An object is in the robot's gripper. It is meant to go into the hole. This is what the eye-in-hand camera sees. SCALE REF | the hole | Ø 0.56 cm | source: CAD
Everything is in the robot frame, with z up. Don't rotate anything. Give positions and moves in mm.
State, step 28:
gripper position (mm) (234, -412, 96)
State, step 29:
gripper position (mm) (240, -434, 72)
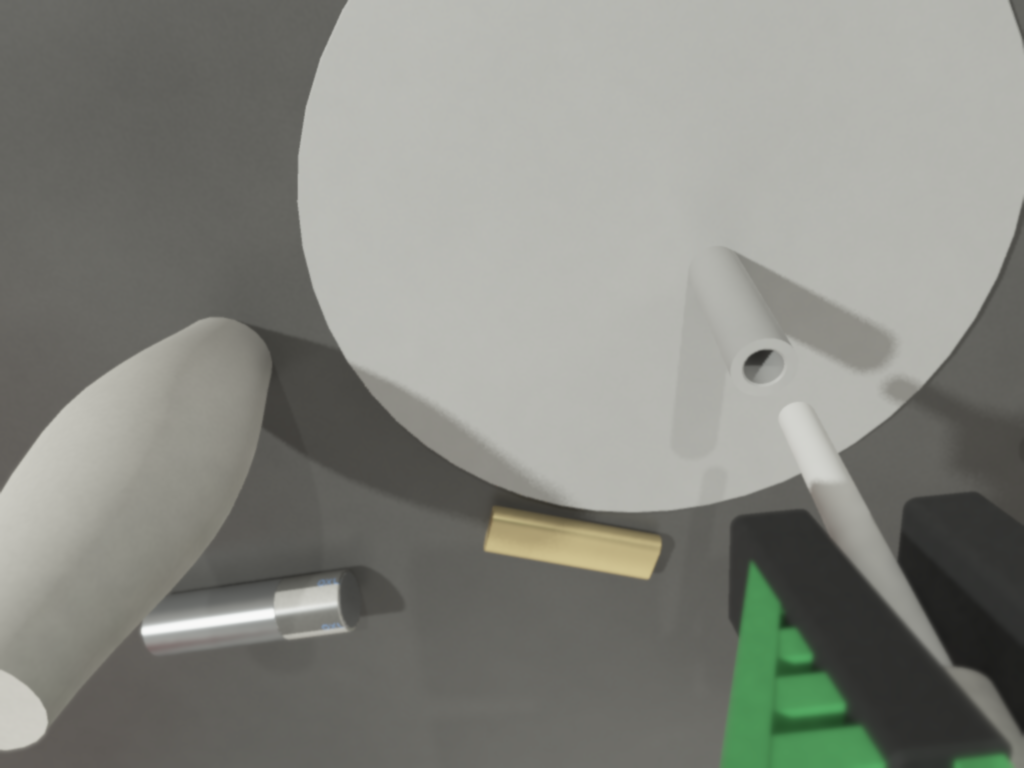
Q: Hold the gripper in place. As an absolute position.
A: (240, -434, 72)

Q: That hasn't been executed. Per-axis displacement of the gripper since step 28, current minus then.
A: (6, -22, -24)

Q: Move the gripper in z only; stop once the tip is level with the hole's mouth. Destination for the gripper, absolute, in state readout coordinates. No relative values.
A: (240, -434, 70)
